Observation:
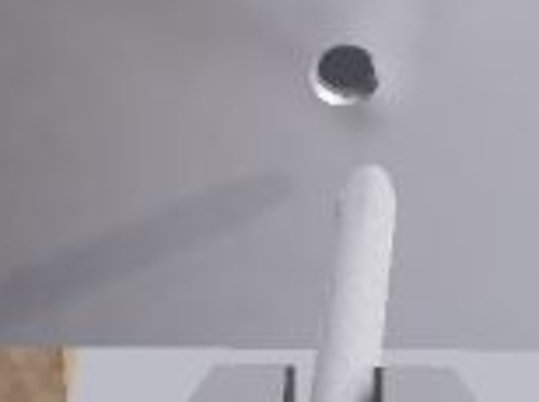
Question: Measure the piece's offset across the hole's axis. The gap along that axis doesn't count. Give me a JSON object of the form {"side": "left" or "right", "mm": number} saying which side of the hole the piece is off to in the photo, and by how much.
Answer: {"side": "right", "mm": 1.7}

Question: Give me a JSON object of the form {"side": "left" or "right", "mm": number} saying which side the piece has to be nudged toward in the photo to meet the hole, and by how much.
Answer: {"side": "left", "mm": 1.7}

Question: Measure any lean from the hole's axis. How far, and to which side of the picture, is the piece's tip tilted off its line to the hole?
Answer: 6° to the right

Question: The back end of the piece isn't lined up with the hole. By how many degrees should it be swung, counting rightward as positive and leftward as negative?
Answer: +6°

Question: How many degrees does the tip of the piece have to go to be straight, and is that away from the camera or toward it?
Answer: 2°, away from the camera

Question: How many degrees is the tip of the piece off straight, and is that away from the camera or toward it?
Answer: 2°, toward the camera

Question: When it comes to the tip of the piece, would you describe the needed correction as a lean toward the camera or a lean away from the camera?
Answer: Away

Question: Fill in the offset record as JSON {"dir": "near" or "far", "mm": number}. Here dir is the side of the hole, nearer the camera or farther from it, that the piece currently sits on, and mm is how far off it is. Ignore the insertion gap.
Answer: {"dir": "far", "mm": 7.2}

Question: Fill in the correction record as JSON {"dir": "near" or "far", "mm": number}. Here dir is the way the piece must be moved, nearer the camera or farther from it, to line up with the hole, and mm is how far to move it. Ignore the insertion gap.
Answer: {"dir": "near", "mm": 7.2}
